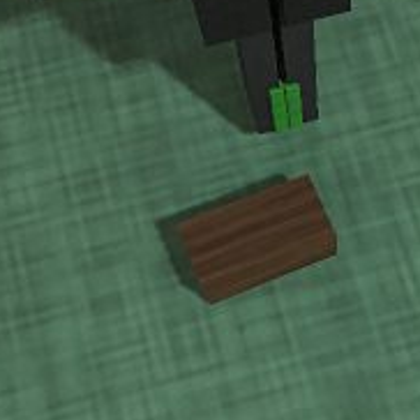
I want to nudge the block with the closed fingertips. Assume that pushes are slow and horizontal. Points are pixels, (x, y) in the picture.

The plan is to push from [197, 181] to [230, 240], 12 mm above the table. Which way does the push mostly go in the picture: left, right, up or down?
down

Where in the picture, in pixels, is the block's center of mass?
[258, 240]

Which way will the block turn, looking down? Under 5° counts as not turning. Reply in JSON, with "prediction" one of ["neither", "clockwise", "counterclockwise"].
{"prediction": "counterclockwise"}
